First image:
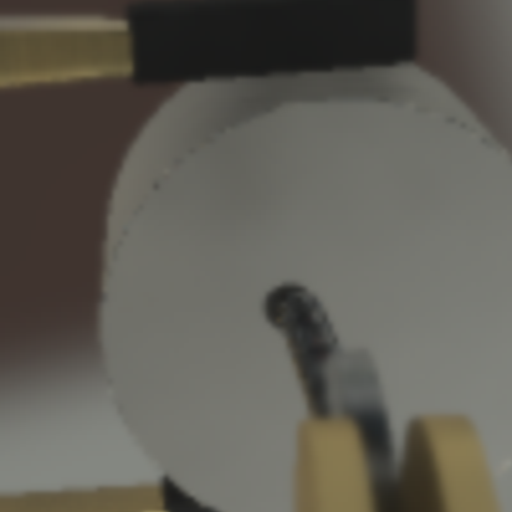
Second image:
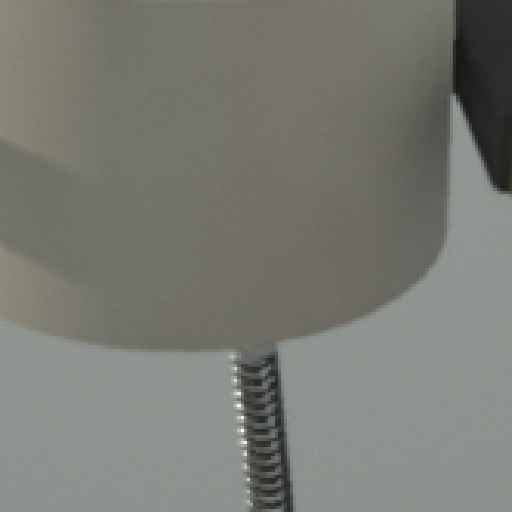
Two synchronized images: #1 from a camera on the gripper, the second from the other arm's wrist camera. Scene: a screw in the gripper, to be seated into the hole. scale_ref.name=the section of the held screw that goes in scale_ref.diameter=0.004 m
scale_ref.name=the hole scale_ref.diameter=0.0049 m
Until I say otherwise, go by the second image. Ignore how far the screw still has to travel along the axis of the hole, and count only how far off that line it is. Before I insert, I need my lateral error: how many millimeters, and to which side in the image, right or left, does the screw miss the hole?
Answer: 4 mm, right
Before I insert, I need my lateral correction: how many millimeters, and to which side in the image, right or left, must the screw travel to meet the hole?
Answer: 4 mm, left
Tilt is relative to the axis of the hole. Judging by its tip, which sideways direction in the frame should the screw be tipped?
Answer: Right
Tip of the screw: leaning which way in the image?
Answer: Left
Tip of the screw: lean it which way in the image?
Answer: Right
